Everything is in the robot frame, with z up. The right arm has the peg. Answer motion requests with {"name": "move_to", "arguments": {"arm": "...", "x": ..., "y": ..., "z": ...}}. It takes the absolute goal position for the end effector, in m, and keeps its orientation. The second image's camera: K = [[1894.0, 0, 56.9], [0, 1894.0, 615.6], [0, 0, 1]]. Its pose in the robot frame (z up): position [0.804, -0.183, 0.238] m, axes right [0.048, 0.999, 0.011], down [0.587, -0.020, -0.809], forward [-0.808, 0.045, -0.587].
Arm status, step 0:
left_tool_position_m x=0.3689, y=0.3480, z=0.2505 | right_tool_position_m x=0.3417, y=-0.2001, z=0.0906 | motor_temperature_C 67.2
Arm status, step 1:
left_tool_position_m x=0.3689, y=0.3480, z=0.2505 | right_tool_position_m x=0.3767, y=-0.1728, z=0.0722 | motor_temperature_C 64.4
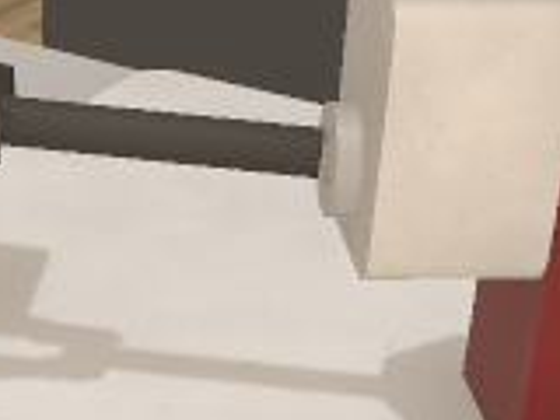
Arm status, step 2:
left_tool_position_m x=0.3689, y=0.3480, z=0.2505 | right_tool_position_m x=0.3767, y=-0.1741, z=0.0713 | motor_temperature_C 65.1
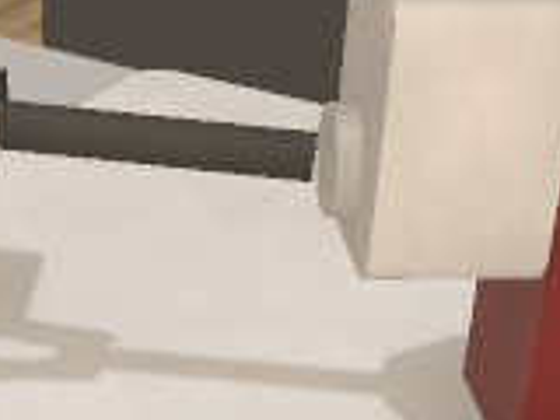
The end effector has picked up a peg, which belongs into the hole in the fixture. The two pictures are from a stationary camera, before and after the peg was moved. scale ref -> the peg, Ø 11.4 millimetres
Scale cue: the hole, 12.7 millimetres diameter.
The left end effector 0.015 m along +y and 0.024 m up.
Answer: {"name": "move_to", "arguments": {"arm": "left", "x": 0.3689, "y": 0.3630, "z": 0.2745}}
